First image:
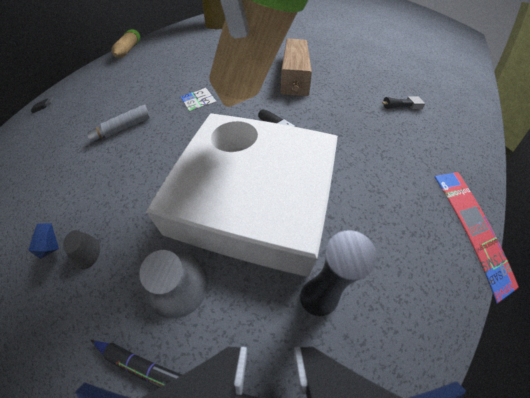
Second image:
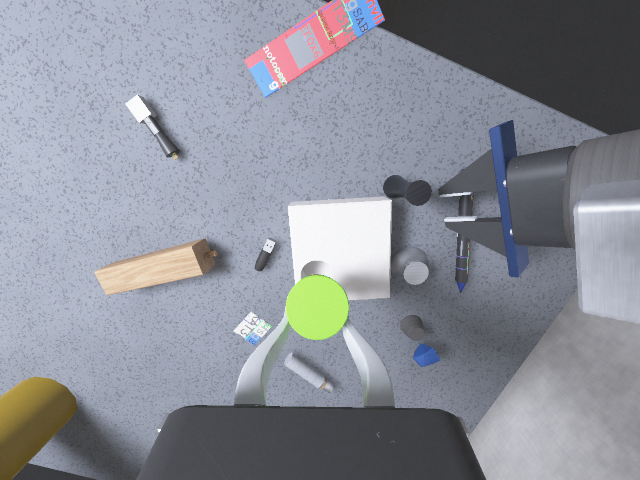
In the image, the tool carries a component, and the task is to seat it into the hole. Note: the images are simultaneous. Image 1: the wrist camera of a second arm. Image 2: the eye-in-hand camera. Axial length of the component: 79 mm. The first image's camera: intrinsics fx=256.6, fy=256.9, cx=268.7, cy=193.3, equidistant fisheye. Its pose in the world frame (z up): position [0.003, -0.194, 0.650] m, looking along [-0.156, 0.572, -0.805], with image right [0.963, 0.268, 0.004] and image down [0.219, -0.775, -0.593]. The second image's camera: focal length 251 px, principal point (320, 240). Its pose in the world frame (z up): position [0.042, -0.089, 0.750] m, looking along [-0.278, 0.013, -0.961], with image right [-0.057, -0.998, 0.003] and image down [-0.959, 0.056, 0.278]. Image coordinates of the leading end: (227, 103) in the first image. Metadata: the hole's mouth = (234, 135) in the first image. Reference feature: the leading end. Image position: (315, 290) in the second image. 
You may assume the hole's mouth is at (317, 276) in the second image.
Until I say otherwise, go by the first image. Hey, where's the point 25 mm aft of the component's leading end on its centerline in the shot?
(239, 69)
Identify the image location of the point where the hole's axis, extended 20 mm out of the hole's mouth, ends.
(231, 109)
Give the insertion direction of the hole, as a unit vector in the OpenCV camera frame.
[0.00, 0.59, 0.81]
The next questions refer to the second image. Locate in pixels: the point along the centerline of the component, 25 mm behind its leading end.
(315, 294)
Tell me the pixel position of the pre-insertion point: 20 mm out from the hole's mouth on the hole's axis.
(316, 286)
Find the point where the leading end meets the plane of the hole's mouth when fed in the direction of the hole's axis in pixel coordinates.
(315, 278)
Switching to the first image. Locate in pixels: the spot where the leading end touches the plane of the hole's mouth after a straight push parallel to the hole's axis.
(231, 133)
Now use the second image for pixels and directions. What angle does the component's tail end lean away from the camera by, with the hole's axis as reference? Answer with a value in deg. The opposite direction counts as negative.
-22
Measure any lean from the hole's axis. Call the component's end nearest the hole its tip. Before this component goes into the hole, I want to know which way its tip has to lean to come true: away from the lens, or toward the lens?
Toward the lens
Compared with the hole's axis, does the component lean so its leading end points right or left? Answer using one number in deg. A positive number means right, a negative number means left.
-1
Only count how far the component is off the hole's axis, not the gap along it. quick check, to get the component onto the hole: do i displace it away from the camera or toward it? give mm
toward the camera, 2 mm
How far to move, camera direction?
2 mm toward the camera.
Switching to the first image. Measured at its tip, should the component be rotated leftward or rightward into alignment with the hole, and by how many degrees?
Rightward, 18°
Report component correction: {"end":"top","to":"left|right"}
{"end":"top","to":"left"}
